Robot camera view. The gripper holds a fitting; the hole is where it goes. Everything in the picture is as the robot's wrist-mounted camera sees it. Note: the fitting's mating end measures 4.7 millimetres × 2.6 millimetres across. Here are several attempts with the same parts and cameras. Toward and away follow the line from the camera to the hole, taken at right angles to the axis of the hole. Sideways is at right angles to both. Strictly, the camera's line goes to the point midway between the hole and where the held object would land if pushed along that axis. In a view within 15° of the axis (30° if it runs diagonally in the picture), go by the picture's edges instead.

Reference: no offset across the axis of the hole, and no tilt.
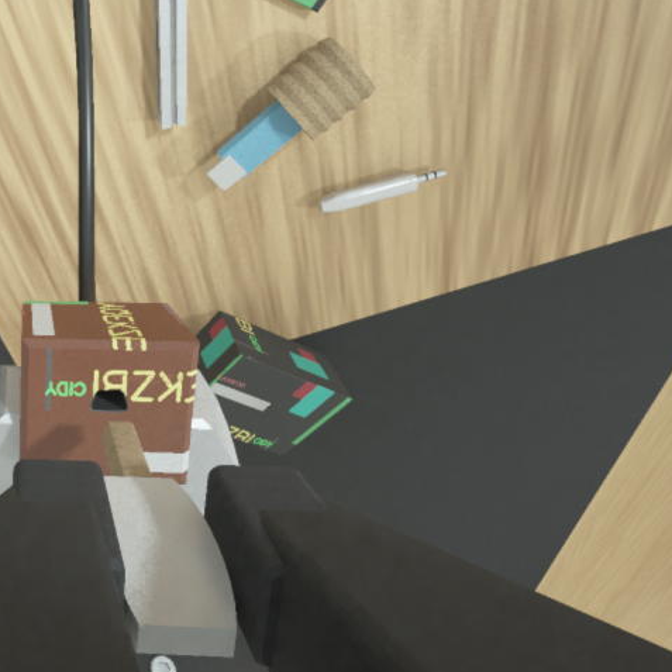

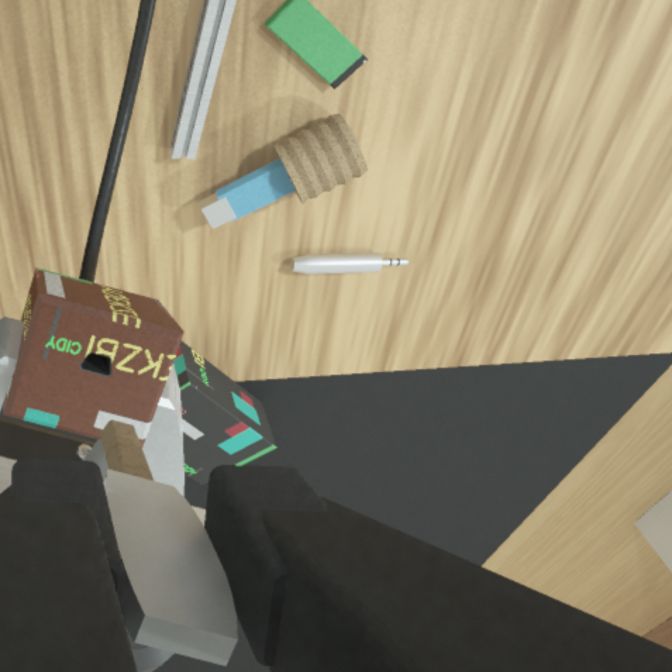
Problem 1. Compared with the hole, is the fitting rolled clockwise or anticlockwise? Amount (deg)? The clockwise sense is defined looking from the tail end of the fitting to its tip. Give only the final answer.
0 degrees

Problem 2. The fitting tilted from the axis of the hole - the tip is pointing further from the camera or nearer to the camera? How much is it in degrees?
0 degrees

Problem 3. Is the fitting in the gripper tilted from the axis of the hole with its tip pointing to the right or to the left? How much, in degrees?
0 degrees

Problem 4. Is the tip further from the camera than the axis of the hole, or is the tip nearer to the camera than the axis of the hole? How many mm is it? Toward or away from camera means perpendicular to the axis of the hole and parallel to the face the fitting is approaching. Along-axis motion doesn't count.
0 mm

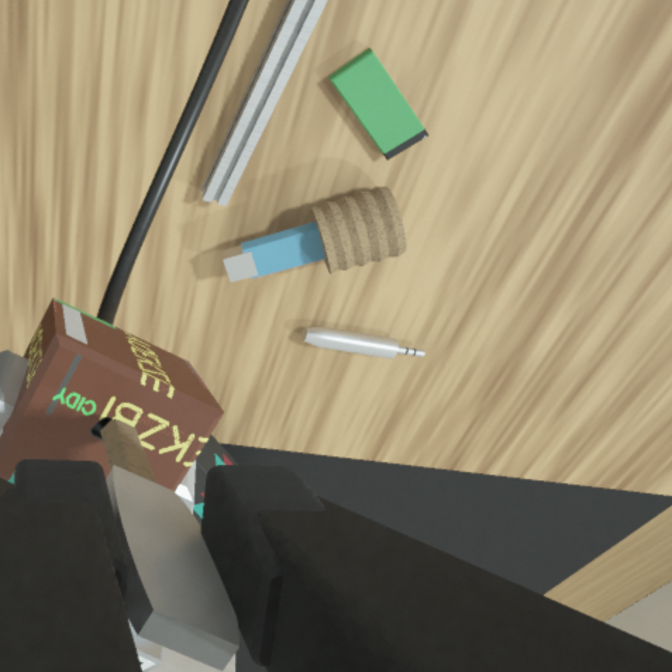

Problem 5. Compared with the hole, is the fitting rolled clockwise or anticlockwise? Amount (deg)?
anticlockwise, 1 degree

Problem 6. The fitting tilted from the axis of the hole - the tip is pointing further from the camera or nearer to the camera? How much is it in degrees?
nearer, 2 degrees

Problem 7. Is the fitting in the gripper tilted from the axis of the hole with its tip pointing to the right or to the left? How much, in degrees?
left, 1 degree

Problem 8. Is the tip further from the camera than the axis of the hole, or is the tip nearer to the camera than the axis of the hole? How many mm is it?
nearer, 1 mm

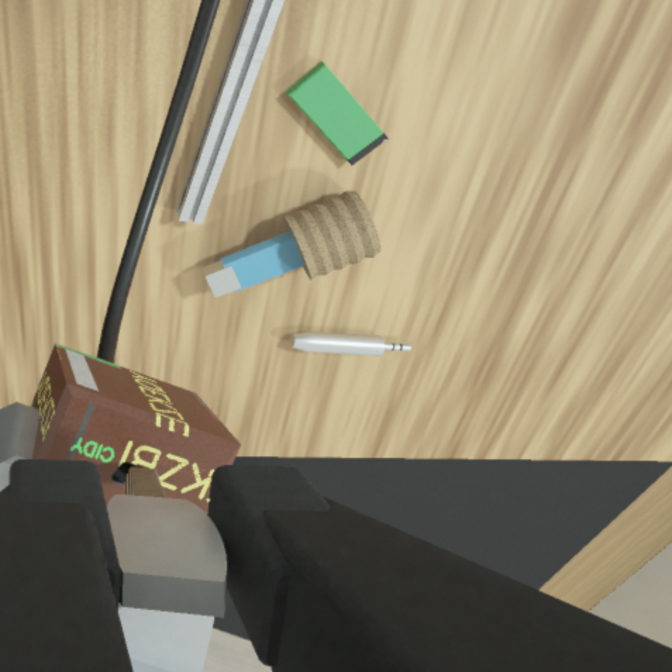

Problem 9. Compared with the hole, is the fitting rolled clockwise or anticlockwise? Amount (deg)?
anticlockwise, 19 degrees

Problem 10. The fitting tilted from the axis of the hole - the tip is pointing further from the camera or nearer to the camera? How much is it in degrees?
further, 15 degrees

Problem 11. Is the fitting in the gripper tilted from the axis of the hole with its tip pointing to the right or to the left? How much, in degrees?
right, 3 degrees

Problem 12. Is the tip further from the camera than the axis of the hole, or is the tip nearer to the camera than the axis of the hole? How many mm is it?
nearer, 1 mm
